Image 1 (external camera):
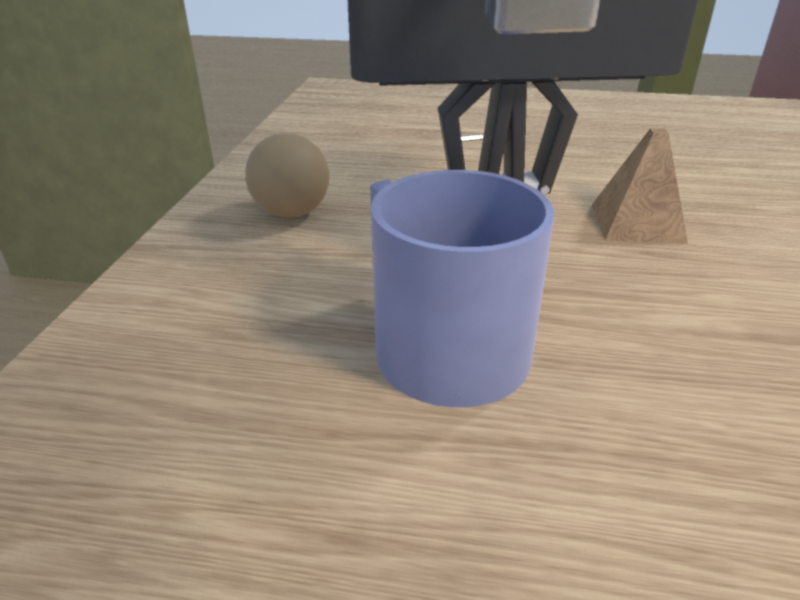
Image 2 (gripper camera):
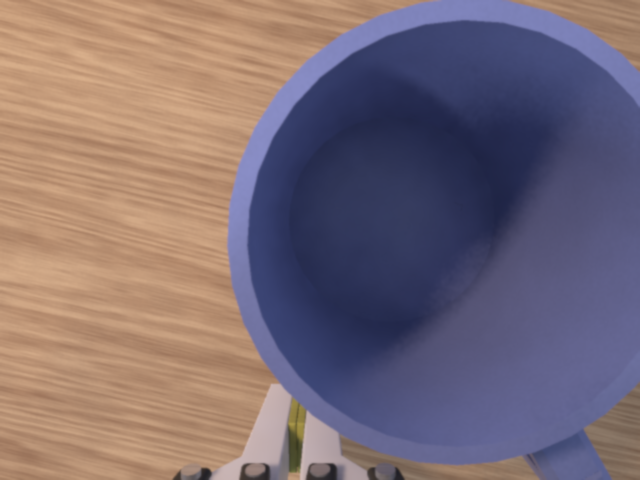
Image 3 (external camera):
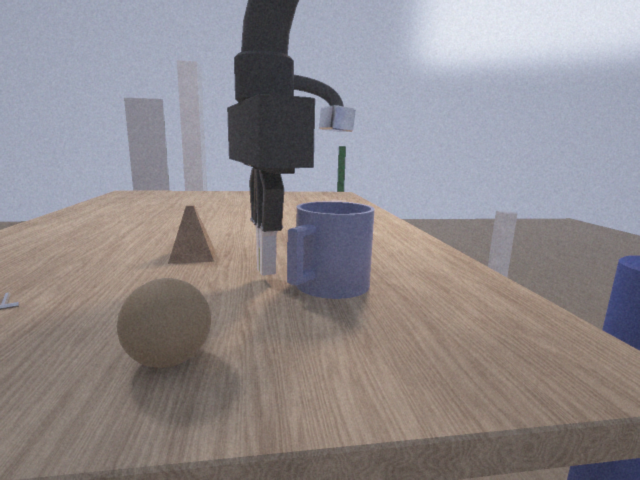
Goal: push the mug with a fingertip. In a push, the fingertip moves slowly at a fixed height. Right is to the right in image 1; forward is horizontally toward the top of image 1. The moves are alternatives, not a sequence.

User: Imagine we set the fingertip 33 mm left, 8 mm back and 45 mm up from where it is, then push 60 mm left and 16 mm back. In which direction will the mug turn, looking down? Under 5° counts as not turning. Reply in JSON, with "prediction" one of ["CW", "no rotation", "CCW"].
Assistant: {"prediction": "CCW"}

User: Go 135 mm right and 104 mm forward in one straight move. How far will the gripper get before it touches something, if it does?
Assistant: About 97 mm

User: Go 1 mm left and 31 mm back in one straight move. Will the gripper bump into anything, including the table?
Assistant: Yes

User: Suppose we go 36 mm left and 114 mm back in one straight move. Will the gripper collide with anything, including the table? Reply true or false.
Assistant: true

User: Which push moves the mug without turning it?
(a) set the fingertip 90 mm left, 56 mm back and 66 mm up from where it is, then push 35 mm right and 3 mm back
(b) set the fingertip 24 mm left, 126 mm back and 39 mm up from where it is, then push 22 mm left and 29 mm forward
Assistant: (a)
